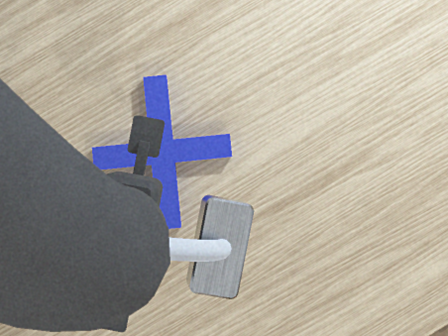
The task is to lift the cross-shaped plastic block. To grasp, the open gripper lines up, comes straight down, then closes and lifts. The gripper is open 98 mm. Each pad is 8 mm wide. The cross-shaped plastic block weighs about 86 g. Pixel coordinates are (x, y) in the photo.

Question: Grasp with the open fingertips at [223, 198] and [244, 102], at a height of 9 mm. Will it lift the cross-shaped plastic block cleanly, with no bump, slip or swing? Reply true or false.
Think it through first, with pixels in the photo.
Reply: Way in: clear.
The fingers overlap it by 7 mm from their tips.
They only catch its edge, so the first finger pushes it aside.
Answer: false
